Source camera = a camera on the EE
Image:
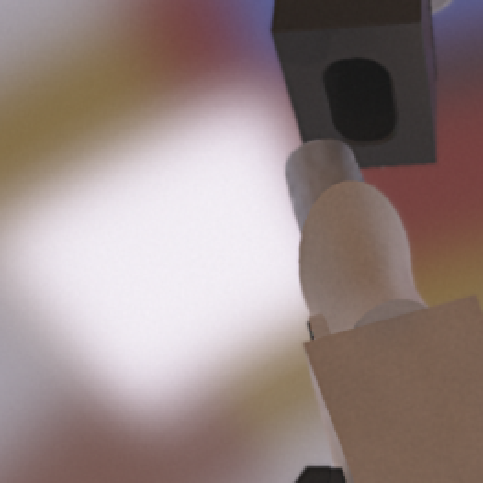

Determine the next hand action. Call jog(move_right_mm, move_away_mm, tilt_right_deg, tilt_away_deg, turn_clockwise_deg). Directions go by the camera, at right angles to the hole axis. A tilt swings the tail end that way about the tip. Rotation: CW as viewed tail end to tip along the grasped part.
jog(6.5, 2.1, -18, 4, -4)
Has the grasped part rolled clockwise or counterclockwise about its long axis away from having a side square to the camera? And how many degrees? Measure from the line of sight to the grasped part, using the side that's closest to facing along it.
clockwise, 8°
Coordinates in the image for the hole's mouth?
(360, 104)
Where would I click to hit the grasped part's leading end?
(321, 182)
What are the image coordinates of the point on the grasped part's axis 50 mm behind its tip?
(400, 395)
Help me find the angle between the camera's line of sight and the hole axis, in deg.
42°
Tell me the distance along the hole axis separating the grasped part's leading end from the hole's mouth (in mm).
24.1 mm
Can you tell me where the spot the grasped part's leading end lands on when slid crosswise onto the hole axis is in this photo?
(355, 193)
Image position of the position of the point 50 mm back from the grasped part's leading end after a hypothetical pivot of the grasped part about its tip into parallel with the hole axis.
(303, 414)
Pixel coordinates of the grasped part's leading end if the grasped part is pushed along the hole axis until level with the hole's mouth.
(328, 92)
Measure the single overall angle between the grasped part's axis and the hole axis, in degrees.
18°
